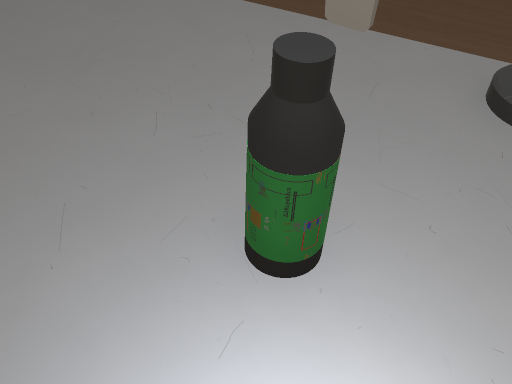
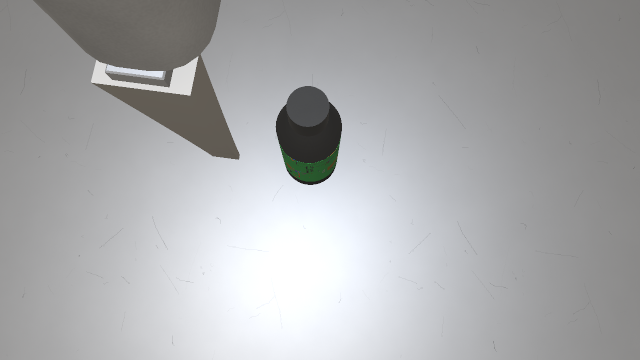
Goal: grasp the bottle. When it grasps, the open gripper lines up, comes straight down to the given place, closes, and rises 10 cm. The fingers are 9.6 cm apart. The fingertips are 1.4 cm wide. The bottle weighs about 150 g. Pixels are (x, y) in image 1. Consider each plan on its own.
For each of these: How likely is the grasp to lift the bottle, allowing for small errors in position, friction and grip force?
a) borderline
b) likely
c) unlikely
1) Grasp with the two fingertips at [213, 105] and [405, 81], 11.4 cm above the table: b
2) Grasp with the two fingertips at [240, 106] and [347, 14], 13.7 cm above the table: a
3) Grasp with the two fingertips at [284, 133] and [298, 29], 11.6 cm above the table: b
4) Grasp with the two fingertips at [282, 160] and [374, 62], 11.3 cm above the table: c
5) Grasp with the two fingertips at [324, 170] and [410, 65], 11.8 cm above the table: c
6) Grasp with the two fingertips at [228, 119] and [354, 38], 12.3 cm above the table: b
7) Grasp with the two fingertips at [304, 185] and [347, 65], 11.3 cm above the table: c
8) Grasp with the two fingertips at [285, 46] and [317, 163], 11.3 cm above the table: b
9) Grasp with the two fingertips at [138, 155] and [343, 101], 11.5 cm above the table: c
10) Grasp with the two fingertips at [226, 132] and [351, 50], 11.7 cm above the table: b
